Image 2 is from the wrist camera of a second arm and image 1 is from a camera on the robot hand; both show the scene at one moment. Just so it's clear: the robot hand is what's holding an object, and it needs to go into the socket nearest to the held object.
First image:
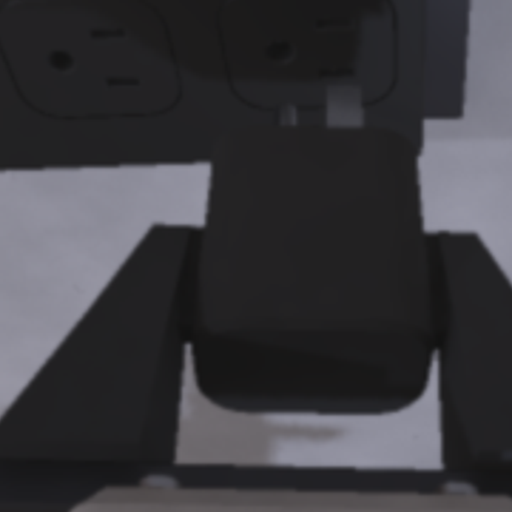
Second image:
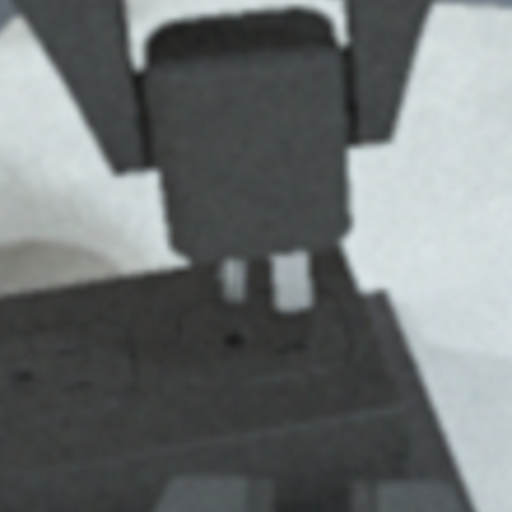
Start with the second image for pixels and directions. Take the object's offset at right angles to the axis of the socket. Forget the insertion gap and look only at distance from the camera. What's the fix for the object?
Move it away from the camera.
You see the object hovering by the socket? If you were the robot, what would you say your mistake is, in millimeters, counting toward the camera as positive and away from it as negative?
+4.2 mm
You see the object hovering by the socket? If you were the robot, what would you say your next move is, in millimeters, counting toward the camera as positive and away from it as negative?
-4.2 mm
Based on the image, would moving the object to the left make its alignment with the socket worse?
No
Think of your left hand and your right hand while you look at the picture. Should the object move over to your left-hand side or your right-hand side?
It should move over to the left-hand side.
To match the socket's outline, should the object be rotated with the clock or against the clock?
against
